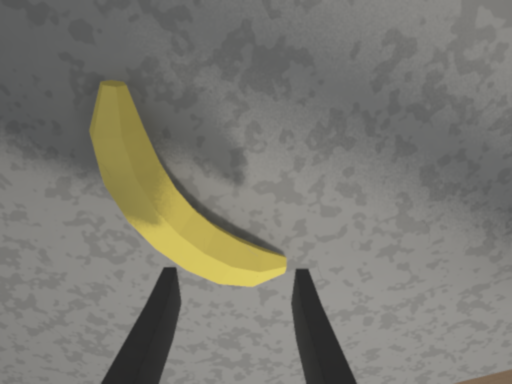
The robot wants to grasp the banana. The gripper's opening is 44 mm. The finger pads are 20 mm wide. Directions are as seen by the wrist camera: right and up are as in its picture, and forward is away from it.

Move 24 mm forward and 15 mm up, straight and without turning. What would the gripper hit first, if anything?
Nothing
